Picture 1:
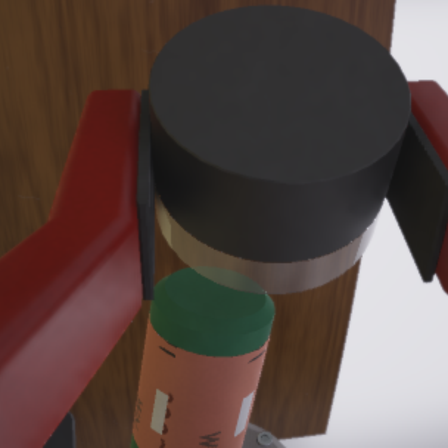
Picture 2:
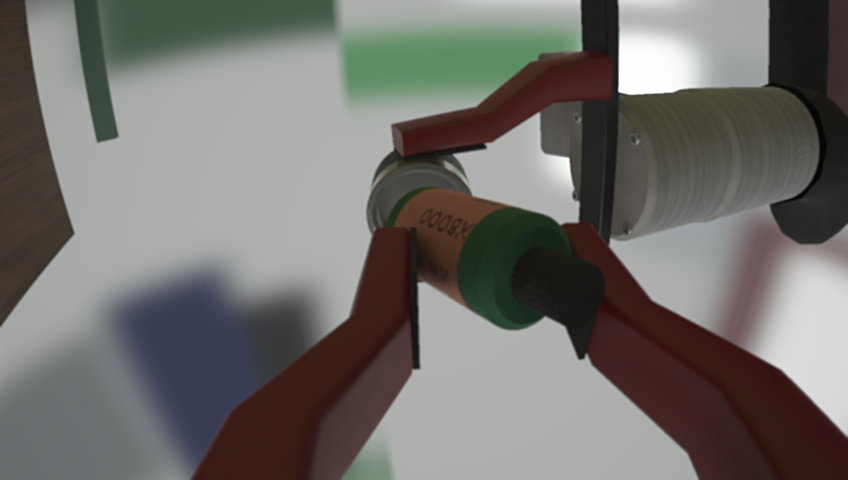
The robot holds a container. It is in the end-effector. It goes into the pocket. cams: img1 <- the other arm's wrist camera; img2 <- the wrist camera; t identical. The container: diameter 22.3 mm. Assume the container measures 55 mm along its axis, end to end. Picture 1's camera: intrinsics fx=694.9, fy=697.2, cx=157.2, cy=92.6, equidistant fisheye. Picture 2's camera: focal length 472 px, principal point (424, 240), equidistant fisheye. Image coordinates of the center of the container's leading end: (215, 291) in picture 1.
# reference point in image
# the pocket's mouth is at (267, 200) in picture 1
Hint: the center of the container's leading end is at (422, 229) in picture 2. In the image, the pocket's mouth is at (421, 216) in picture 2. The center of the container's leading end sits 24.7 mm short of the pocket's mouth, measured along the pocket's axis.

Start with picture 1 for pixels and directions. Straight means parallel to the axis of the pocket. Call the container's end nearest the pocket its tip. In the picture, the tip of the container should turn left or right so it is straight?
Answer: left
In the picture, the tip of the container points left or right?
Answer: right
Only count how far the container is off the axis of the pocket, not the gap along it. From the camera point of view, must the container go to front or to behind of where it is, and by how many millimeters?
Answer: To behind, 1.7 mm
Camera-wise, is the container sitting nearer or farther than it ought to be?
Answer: nearer
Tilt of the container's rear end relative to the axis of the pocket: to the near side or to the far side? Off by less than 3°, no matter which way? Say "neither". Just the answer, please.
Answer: Near side
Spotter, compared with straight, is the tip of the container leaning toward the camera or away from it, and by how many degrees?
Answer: Away from the camera, 29°
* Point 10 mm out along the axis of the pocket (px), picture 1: (262, 238)
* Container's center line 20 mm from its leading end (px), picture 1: (199, 378)
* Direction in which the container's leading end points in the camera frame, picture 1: [0.12, -0.96, -0.25]
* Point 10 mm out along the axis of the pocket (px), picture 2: (421, 229)
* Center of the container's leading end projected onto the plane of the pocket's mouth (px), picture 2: (421, 194)
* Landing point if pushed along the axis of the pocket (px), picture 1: (220, 205)
